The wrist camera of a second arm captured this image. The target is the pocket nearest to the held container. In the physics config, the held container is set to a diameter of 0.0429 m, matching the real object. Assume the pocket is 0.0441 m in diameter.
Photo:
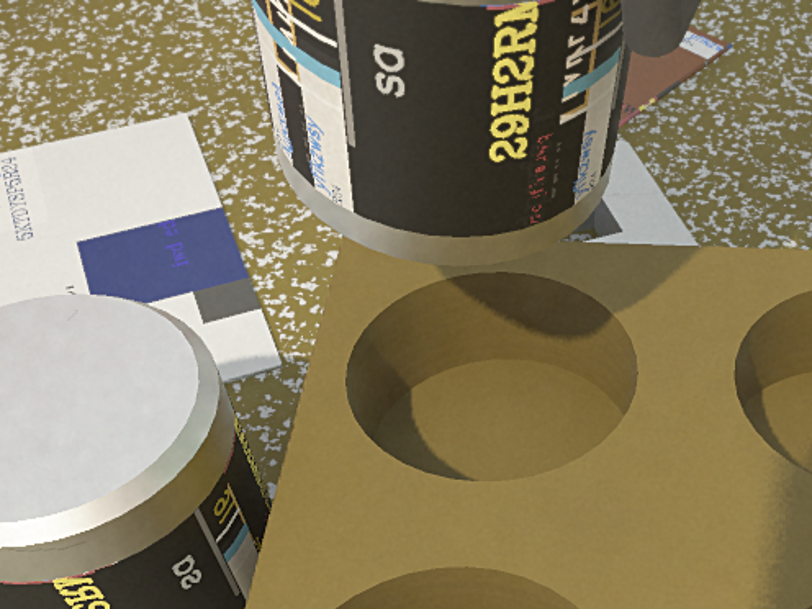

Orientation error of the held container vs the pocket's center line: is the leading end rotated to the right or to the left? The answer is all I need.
left
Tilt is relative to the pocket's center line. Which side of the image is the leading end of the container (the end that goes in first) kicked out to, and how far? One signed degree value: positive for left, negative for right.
6.0°
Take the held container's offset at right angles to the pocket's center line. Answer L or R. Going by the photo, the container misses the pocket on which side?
L
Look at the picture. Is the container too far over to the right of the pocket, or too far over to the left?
left
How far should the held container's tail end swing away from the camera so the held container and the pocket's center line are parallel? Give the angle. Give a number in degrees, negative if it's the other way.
8.2
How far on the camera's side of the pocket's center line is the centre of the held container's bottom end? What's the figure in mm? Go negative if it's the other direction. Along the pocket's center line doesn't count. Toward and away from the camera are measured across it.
-7.8
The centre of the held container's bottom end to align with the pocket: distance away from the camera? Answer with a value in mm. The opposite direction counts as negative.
-7.8
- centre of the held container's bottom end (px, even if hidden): (447, 151)
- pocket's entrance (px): (492, 369)
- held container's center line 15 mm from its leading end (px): (447, 50)
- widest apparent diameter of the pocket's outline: 292 px
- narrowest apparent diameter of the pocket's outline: 208 px
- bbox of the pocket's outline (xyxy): [345, 272, 636, 480]
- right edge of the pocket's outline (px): (635, 355)
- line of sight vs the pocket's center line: 45.5°
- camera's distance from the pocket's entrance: 16.9 cm
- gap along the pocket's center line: 32.0 mm
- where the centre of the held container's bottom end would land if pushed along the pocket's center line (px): (471, 335)
